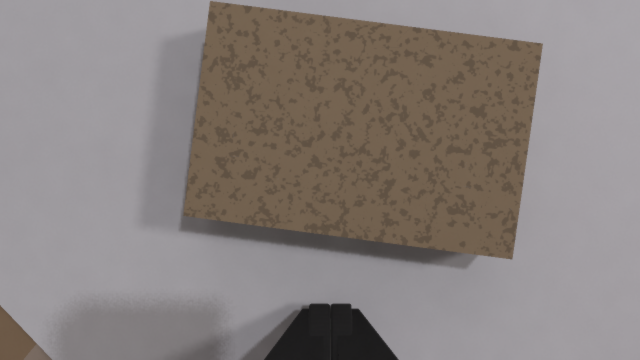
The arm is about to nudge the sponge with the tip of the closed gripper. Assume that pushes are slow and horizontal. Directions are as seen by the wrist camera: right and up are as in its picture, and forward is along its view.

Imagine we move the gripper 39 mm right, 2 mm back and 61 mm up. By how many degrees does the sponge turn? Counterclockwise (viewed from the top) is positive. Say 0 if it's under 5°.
37

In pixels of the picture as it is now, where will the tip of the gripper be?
(453, 138)

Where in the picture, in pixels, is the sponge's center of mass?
(359, 133)

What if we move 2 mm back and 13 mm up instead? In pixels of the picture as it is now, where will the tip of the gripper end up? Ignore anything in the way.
(330, 288)

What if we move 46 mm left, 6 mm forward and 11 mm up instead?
(194, 290)
